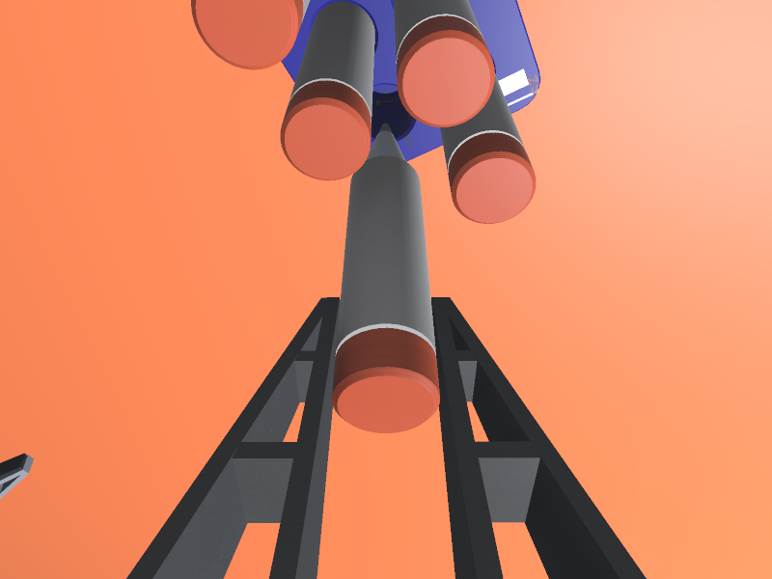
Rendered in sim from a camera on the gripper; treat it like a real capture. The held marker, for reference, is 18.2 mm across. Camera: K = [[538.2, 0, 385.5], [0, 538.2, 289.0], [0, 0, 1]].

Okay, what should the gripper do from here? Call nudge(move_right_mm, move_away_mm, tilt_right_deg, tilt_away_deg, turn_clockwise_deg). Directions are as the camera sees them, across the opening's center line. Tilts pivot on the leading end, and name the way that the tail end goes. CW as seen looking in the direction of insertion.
nudge(0.0, -0.2, 0, 0, 0)
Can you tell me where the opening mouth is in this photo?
(385, 114)
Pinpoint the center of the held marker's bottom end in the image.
(385, 125)
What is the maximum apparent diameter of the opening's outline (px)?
58 px
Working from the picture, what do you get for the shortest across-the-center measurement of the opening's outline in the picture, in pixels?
55 px
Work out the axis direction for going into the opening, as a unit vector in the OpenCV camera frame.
[0.00, -0.68, 0.74]
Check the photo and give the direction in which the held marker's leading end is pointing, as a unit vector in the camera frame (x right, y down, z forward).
[0.00, -0.68, 0.74]
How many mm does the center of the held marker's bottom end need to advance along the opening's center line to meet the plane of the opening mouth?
7.6 mm
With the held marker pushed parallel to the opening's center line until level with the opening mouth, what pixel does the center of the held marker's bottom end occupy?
(385, 115)
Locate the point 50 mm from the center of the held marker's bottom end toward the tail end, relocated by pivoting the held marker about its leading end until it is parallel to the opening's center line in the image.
(385, 220)
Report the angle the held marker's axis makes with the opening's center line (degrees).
0°
